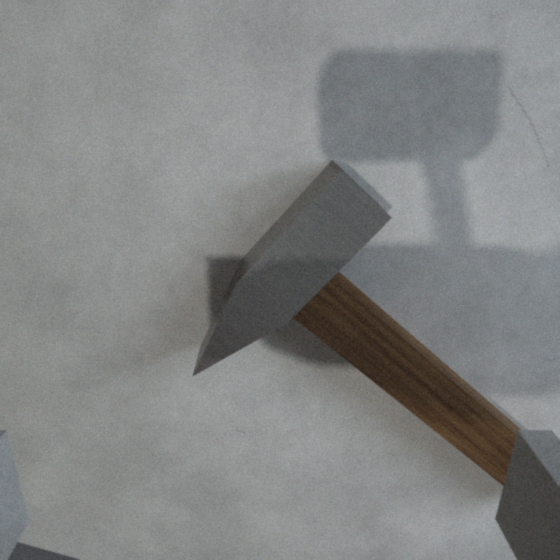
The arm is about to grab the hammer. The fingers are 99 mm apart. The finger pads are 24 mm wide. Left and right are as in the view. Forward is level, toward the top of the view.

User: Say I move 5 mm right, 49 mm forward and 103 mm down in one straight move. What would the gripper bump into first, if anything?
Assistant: Nothing

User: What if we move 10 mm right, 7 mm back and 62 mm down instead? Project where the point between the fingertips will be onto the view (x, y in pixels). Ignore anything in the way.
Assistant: (295, 348)

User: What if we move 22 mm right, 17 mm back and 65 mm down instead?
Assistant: (329, 369)
